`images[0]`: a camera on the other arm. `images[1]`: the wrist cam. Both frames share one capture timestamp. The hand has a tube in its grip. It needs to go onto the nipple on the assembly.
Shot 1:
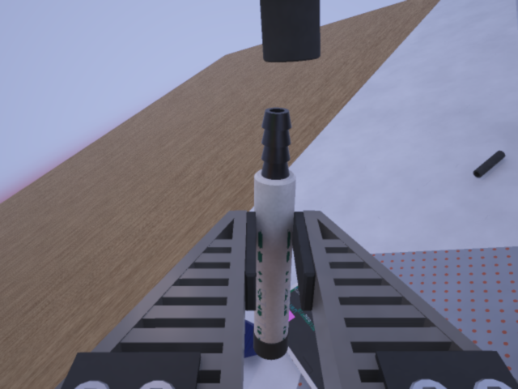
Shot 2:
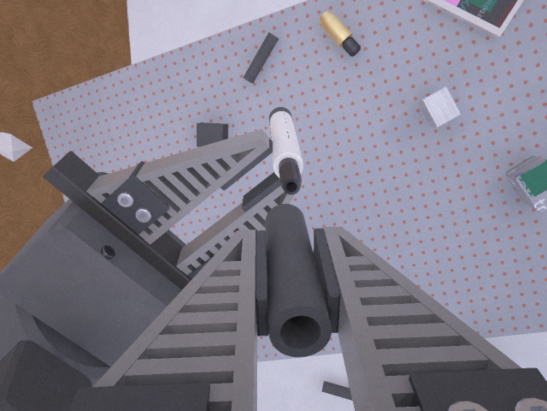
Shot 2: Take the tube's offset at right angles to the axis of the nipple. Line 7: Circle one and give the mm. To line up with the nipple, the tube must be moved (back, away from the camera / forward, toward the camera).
Forward, toward the camera, 5 mm
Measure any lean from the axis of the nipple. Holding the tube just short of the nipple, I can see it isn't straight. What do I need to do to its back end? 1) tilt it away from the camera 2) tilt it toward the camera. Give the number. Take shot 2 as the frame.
1
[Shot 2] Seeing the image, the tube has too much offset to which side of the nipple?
The left
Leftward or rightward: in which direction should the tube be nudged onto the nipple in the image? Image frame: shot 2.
Rightward
